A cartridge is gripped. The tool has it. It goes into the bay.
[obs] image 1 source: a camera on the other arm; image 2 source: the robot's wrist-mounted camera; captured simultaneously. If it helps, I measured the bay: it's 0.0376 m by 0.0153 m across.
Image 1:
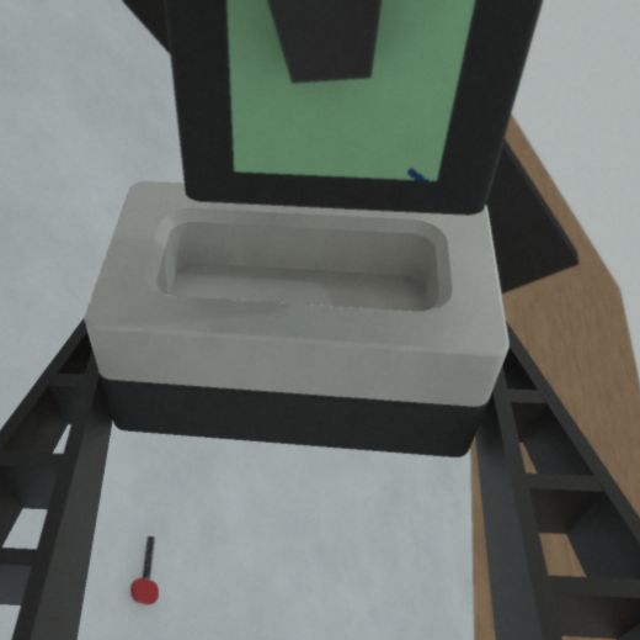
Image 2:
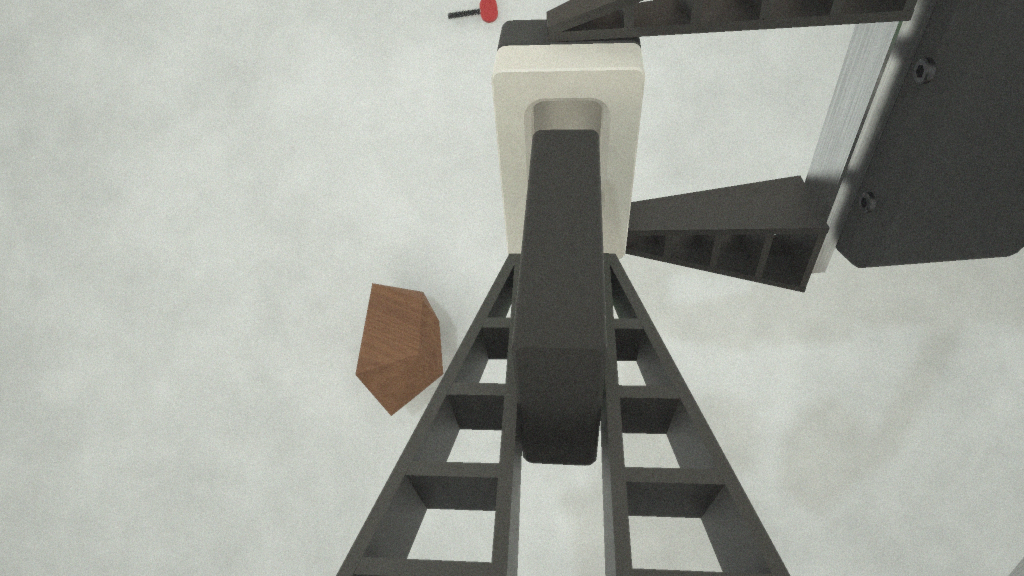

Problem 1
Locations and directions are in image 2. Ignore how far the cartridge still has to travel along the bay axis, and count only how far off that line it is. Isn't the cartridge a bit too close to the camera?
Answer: Yes
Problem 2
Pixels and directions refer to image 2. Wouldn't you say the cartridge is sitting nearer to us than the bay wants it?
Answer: Yes
